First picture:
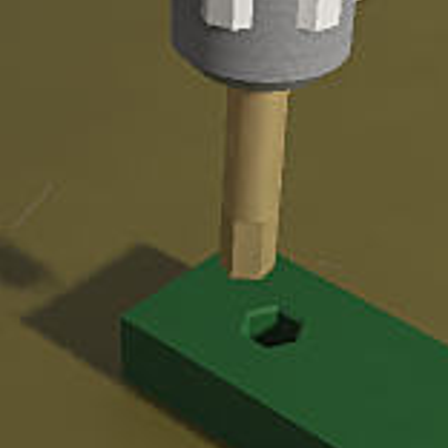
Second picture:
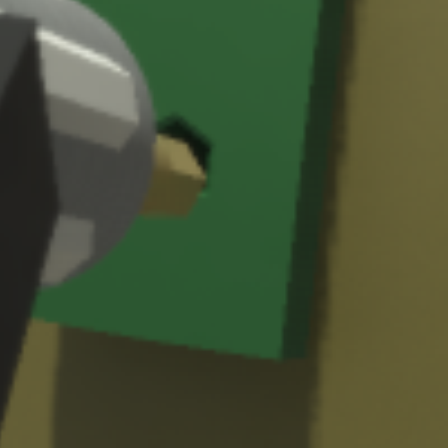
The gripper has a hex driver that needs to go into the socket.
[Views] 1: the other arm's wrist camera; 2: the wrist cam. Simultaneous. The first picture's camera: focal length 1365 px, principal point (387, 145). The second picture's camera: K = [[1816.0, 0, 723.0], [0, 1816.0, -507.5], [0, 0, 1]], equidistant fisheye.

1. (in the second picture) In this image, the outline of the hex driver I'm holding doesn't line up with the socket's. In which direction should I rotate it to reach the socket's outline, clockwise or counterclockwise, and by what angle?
Counterclockwise, 21.0°.
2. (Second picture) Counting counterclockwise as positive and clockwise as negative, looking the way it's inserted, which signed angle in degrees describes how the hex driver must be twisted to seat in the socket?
21.0°
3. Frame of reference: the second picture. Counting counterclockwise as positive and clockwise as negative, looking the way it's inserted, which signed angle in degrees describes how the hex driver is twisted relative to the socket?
-21.0°
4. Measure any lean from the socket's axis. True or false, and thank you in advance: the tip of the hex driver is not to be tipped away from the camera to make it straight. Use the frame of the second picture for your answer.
False
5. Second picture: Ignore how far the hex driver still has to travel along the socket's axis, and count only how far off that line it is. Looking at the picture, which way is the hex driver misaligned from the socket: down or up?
Down
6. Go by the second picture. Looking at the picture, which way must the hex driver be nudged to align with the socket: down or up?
Up
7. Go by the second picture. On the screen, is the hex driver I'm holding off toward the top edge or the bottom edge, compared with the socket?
bottom
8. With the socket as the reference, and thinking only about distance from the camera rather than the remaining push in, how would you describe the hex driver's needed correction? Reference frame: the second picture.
Further from the camera
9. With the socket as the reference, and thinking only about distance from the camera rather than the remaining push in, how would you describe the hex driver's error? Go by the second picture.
Closer to the camera than the target
